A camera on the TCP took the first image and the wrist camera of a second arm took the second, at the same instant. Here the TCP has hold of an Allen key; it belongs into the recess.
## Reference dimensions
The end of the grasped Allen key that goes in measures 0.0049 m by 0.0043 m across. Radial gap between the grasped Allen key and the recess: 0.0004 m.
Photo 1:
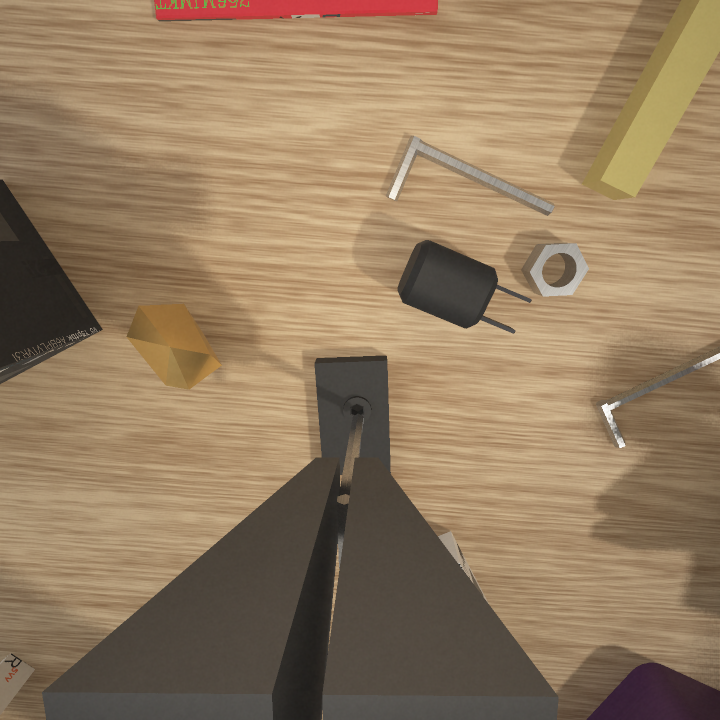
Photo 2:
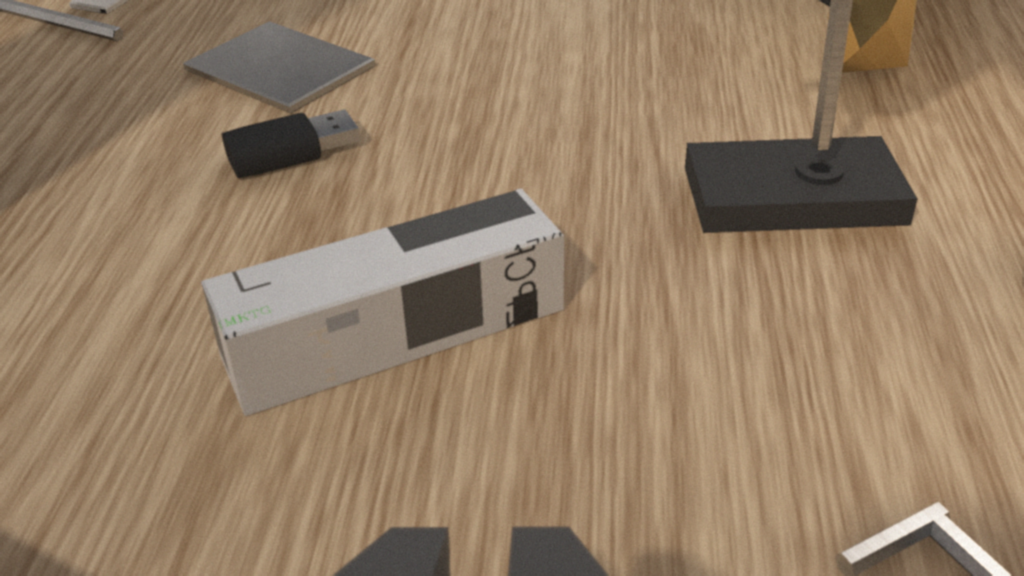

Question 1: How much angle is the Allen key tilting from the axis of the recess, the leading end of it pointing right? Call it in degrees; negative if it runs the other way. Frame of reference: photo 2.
1.8
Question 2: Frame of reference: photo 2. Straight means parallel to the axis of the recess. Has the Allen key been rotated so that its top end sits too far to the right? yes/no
no
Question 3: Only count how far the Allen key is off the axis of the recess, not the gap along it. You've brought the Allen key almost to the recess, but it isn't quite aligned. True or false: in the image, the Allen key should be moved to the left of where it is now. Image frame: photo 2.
False
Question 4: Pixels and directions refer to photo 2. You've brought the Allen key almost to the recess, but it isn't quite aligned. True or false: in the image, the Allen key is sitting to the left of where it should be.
True
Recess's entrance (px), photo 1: (357, 410)
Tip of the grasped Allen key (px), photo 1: (358, 418)
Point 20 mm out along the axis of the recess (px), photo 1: (355, 431)
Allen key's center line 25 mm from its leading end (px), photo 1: (353, 449)
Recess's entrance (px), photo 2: (820, 166)
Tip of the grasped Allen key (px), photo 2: (820, 146)
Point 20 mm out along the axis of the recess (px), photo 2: (832, 96)
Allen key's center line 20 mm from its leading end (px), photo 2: (831, 72)
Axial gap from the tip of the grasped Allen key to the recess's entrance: 6.2 mm
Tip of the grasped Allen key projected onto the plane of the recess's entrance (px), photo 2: (817, 167)
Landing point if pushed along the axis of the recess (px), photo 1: (358, 412)
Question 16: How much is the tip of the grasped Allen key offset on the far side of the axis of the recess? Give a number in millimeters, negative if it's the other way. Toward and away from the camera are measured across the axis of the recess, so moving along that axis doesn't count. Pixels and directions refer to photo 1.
0.8
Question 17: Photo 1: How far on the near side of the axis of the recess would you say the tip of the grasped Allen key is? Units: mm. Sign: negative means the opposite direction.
-0.8
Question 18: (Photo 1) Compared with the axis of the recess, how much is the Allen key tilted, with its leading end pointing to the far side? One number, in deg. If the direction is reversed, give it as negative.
-1.3
